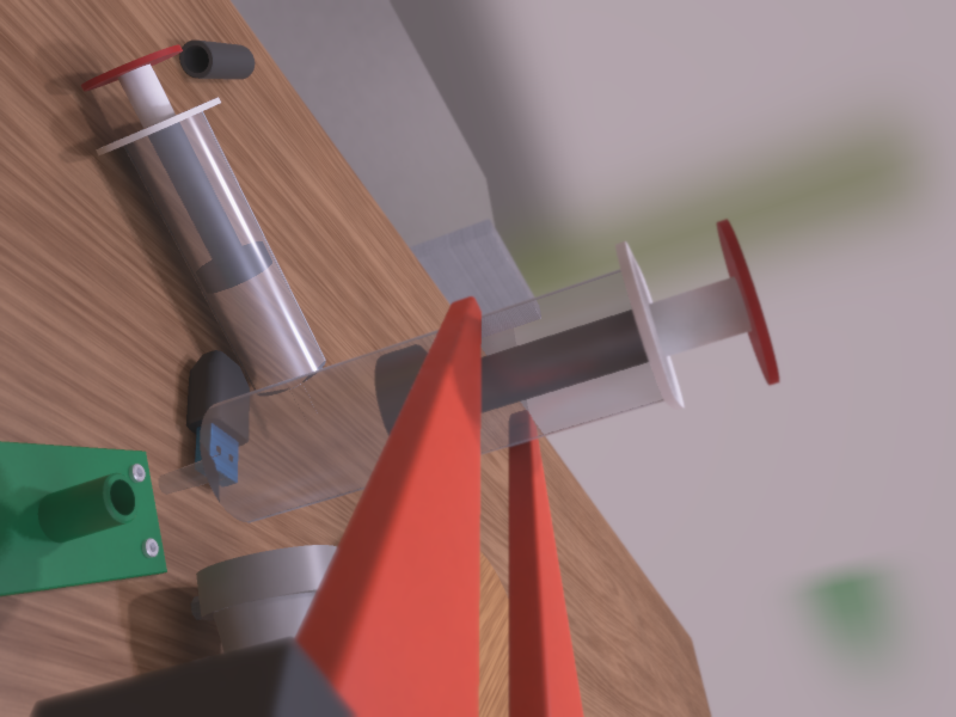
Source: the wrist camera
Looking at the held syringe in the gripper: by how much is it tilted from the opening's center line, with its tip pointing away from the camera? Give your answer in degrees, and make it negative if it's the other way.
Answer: 0
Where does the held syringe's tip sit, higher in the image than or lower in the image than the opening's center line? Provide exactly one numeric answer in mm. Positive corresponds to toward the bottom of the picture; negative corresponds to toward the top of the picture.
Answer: 0
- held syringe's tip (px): (164, 484)
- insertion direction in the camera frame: [-0.93, 0.29, 0.24]
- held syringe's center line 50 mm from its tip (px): (415, 406)
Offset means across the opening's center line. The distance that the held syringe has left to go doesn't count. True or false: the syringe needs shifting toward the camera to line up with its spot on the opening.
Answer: False
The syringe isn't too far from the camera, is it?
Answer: No, it isn't.
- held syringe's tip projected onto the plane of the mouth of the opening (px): (117, 499)
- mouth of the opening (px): (122, 497)
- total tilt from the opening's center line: 0°
